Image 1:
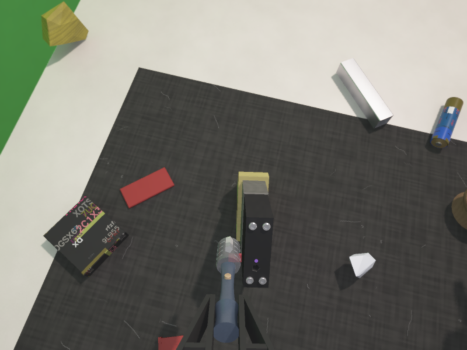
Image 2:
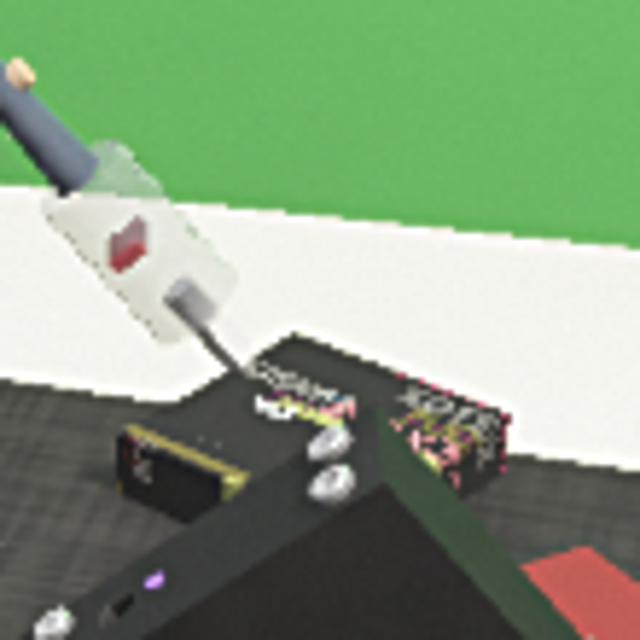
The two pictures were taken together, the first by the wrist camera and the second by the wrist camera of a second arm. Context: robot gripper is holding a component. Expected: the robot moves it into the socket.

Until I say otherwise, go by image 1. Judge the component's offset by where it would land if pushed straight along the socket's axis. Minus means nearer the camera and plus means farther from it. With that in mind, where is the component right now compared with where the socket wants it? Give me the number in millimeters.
-25.1 mm

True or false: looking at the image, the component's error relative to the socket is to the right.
False

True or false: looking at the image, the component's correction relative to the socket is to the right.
True

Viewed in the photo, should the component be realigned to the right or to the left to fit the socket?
Right
